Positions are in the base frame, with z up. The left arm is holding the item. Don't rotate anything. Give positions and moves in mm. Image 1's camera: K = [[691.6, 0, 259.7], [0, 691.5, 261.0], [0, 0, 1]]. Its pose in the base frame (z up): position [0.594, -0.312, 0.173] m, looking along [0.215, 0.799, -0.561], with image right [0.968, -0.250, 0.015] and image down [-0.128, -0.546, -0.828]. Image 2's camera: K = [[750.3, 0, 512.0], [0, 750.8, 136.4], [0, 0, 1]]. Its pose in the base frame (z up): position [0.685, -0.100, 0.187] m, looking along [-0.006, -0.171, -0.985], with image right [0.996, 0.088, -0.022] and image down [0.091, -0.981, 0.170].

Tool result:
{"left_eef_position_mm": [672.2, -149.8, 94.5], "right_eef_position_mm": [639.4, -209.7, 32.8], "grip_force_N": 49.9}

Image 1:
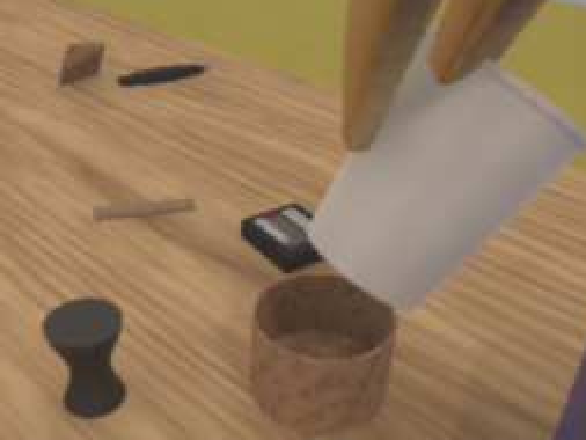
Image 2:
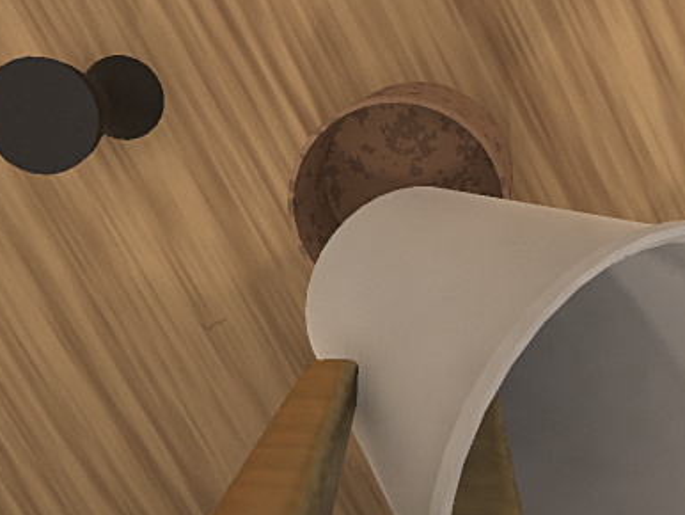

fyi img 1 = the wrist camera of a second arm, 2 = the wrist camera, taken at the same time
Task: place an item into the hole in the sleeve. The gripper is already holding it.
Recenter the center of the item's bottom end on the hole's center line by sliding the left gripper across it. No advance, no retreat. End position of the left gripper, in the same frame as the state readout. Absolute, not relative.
[665.0, -140.5, 94.5]

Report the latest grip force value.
49.9 N
